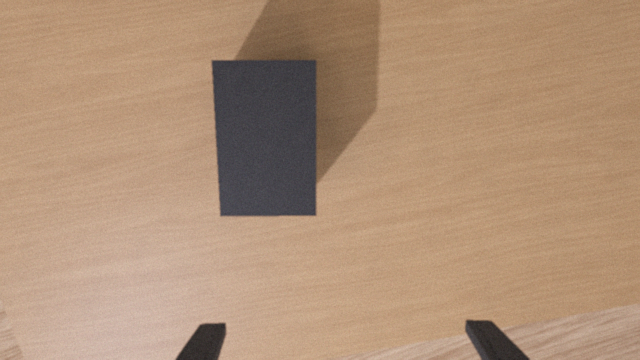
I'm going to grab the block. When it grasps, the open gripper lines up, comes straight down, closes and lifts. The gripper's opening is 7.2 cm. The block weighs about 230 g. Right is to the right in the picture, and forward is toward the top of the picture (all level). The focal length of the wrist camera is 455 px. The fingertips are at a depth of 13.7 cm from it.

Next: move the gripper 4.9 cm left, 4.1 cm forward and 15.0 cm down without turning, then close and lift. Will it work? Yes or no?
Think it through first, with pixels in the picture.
Open fingertips: (185, 126) and (306, 125)
Their height above the table: 2.1 cm
Way in: a finger hits the block at (306, 139).
Answer: No

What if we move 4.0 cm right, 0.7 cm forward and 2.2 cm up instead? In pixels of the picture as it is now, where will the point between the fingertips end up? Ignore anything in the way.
(511, 346)

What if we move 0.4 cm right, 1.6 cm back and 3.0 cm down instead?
(349, 319)

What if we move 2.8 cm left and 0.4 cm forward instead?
(253, 315)

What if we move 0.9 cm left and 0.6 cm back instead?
(315, 345)

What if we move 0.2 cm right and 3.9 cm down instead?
(345, 270)

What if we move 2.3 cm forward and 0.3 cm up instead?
(348, 261)
